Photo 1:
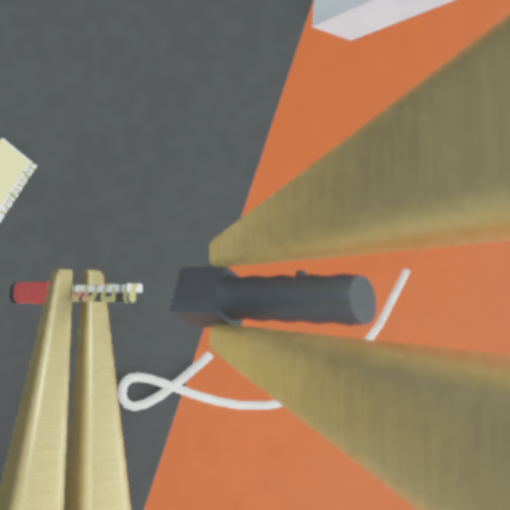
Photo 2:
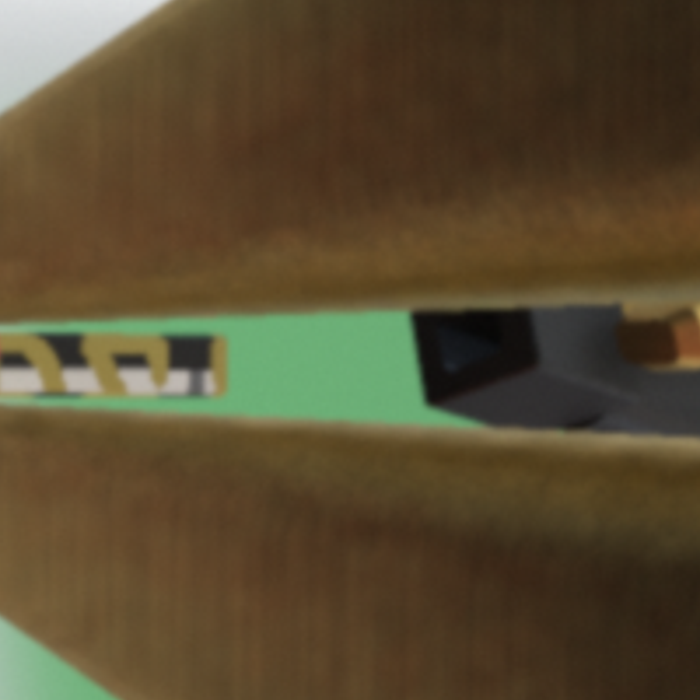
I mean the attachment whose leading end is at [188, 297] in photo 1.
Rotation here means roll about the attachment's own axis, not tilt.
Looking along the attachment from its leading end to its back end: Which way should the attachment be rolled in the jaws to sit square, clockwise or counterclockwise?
Clockwise
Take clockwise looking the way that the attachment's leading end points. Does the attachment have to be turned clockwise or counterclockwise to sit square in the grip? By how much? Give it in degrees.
22 deg counterclockwise
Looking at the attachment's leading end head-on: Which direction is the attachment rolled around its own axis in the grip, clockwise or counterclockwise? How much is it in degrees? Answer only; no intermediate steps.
22 deg counterclockwise
